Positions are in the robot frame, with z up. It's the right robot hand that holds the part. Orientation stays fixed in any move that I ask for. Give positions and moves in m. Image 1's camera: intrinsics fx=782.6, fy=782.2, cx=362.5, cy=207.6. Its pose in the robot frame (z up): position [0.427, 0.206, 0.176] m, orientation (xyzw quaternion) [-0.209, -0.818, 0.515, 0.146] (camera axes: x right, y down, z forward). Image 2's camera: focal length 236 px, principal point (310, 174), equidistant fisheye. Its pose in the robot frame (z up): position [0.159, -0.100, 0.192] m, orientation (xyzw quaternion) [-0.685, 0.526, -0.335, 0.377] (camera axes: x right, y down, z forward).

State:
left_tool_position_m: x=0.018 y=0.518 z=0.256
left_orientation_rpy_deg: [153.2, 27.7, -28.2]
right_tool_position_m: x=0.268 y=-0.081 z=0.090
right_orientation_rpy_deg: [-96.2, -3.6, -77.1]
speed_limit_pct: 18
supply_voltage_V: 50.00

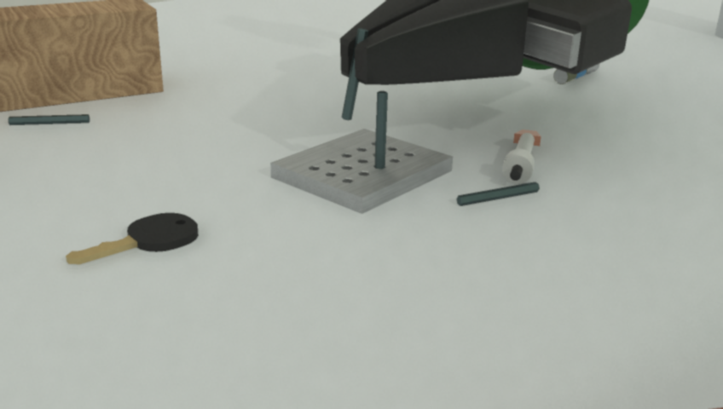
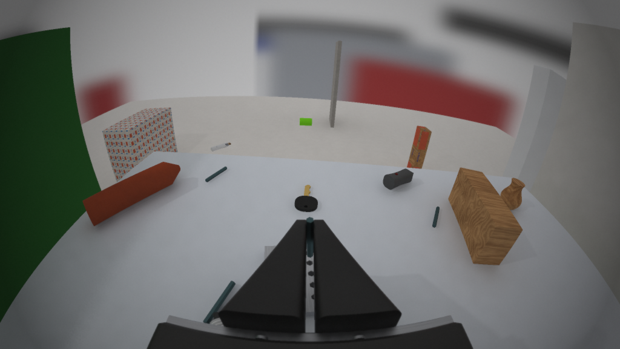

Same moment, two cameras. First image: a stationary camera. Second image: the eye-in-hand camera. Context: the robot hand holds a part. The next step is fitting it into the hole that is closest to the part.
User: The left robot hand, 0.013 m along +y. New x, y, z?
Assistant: x=0.018 y=0.531 z=0.256
